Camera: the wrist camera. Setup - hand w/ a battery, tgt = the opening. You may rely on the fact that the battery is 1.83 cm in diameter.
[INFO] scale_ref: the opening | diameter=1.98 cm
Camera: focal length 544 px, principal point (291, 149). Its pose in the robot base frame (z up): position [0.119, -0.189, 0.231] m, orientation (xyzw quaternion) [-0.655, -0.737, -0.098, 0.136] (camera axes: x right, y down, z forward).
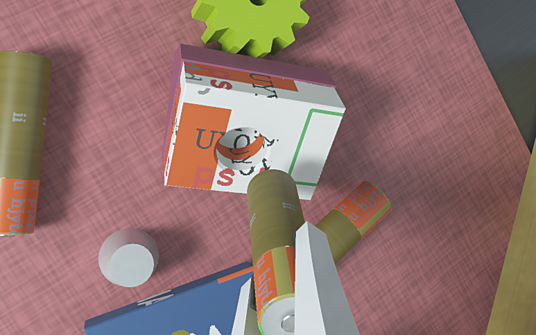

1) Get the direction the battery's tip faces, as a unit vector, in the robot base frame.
[-0.51, 0.12, -0.85]
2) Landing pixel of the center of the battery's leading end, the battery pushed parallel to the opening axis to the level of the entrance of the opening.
(263, 162)
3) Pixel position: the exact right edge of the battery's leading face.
(295, 184)
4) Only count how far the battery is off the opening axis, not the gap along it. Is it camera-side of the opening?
No.
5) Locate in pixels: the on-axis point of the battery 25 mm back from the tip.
(278, 230)
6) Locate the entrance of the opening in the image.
(242, 151)
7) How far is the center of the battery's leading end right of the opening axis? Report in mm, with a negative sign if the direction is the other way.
+7
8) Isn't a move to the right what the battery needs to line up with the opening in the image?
No
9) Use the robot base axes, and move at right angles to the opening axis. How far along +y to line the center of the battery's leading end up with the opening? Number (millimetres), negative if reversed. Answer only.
-10
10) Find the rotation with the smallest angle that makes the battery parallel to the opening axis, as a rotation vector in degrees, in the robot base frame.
[-5, 5, 4]
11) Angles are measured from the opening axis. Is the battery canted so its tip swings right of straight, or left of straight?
Right
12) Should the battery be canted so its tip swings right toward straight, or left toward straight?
Left
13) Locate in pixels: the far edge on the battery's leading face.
(276, 210)
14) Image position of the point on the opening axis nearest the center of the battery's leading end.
(248, 179)
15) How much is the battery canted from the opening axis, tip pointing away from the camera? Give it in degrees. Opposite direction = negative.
+8
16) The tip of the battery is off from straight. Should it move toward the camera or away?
toward
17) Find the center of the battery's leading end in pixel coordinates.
(271, 190)
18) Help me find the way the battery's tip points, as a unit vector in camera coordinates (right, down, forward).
[-0.12, -0.46, 0.88]
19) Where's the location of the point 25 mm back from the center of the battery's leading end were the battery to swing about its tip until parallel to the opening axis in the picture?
(284, 237)
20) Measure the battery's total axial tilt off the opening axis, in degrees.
9
